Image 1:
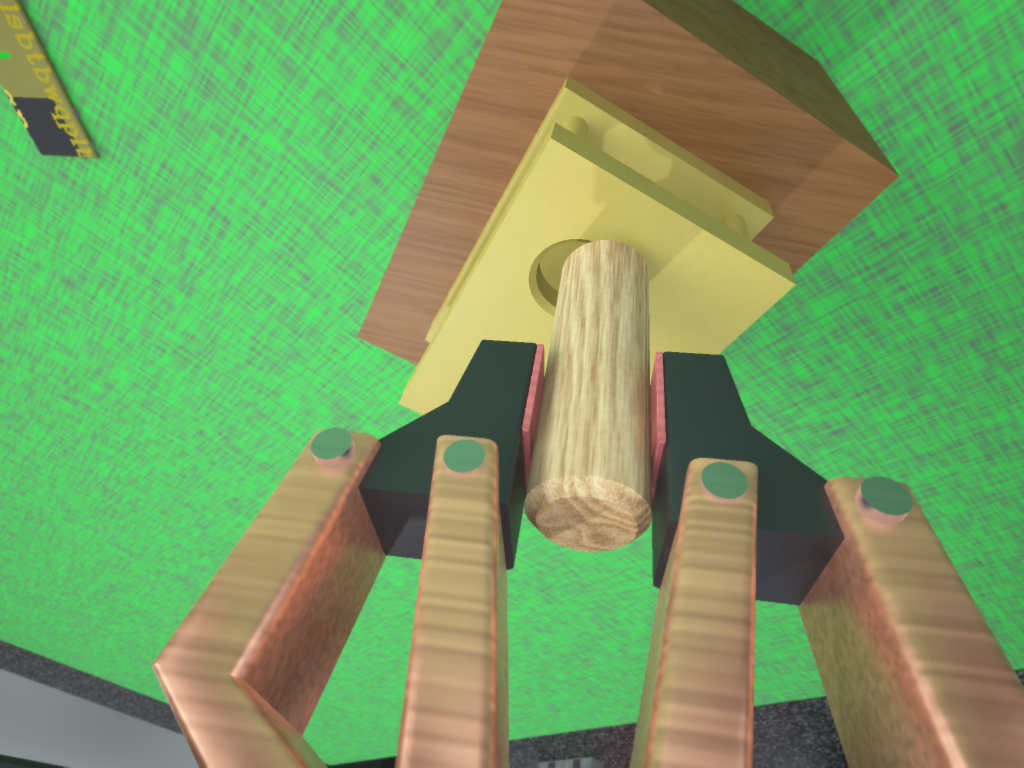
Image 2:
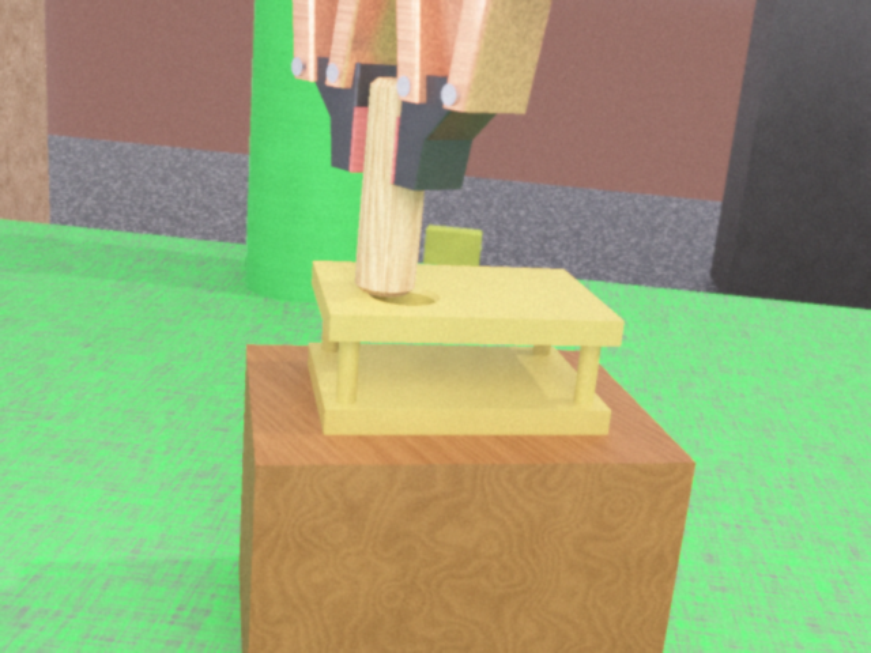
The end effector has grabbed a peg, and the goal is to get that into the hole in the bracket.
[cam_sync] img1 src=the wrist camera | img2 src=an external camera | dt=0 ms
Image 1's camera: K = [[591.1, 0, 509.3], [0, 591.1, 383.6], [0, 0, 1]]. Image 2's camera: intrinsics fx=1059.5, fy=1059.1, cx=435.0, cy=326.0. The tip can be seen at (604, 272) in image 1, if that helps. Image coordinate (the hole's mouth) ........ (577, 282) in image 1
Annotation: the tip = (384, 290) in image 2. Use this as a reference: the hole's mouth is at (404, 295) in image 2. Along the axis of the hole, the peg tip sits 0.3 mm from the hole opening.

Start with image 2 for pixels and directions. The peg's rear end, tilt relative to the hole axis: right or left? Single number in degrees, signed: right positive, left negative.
1
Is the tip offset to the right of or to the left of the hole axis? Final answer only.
left
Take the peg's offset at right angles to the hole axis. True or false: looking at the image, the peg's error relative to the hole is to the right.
False
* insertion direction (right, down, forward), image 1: [0.16, -0.69, 0.71]
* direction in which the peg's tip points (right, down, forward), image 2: [-0.10, 0.95, 0.28]
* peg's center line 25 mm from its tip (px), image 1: (597, 370)
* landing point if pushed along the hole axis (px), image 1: (605, 271)
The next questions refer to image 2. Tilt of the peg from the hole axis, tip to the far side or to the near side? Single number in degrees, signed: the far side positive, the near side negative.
-1
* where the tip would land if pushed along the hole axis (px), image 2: (384, 291)
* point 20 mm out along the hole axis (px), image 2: (410, 215)
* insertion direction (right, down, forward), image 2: [-0.08, 0.95, 0.30]
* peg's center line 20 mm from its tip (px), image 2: (391, 211)
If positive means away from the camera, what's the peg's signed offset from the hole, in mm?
+2 mm
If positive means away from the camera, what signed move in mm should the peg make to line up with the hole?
-2 mm
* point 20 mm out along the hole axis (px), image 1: (567, 355)
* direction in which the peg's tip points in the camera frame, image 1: [0.15, -0.70, 0.69]
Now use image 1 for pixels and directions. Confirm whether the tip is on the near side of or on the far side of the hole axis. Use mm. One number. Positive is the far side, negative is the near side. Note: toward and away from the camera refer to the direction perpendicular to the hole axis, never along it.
-3
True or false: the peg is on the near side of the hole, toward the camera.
True
